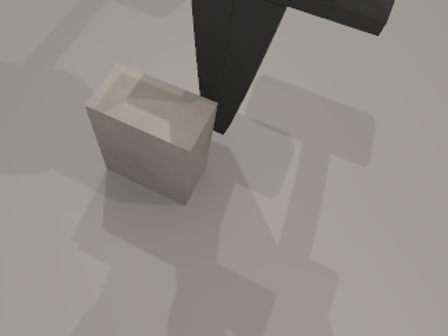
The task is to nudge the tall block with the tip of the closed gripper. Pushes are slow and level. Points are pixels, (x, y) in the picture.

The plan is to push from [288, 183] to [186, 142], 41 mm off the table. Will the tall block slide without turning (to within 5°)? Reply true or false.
true
